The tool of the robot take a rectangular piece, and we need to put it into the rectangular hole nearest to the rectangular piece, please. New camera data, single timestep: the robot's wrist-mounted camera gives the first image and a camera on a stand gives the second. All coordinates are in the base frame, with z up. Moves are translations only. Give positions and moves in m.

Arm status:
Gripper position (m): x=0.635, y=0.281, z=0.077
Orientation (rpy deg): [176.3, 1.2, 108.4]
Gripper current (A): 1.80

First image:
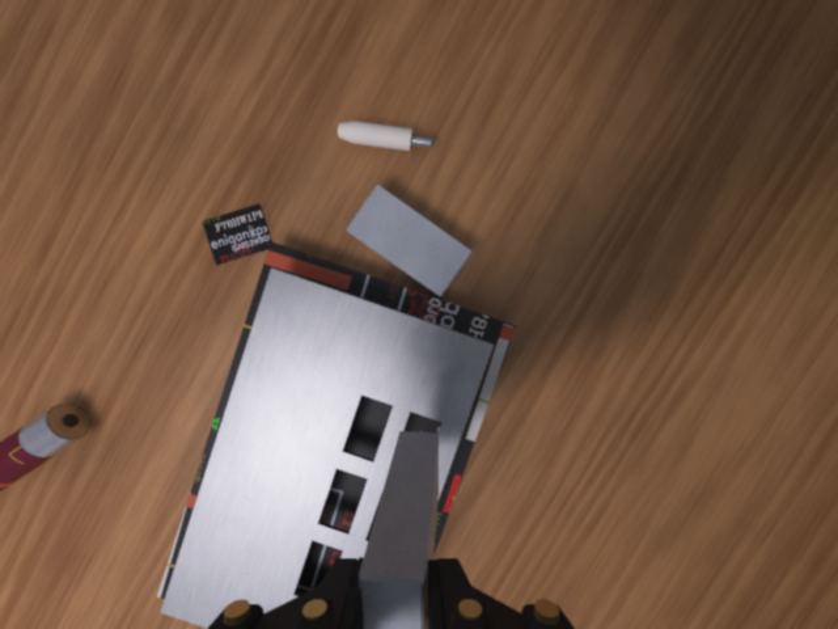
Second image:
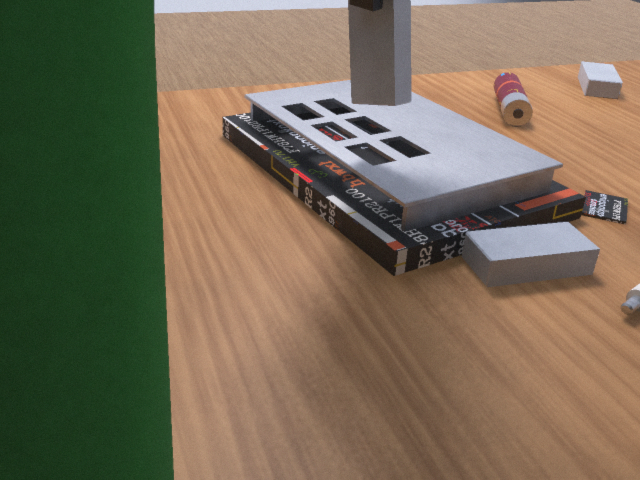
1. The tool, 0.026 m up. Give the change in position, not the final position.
x=0.000, y=0.000, z=0.026
